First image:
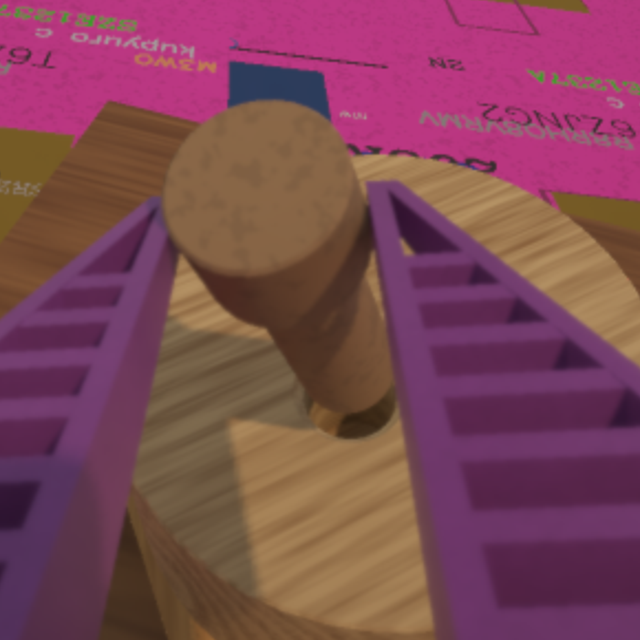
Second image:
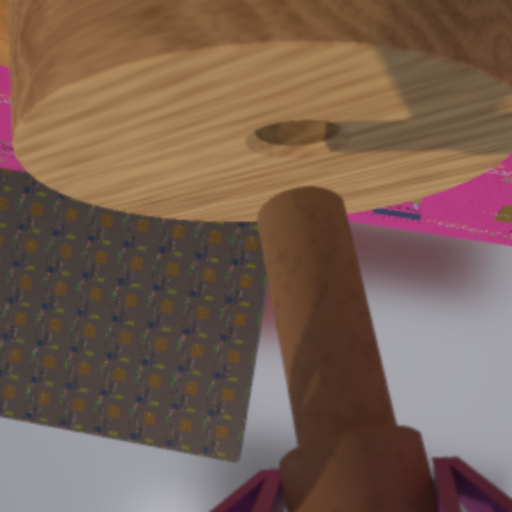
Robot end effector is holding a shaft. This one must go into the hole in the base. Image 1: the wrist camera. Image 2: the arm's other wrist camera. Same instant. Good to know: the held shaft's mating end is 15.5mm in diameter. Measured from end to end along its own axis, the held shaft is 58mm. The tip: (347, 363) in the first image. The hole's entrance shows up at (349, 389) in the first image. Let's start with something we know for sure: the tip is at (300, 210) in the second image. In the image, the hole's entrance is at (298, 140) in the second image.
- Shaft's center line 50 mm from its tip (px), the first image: (271, 215)
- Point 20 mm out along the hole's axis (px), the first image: (342, 310)
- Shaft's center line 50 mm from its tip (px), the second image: (360, 495)
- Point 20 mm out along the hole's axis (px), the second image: (306, 247)
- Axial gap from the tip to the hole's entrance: 14.6 mm
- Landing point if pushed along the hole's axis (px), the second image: (294, 129)
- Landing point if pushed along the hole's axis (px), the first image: (351, 419)
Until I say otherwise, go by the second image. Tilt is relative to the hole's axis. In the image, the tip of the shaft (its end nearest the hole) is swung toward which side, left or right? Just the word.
left
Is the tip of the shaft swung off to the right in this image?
No.
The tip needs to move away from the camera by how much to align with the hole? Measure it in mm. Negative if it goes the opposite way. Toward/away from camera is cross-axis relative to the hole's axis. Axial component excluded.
5.7
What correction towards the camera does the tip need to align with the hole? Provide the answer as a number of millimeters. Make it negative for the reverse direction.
-5.7
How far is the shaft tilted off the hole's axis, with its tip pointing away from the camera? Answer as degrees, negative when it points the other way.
18.2
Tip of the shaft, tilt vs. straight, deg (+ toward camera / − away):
-18.2°
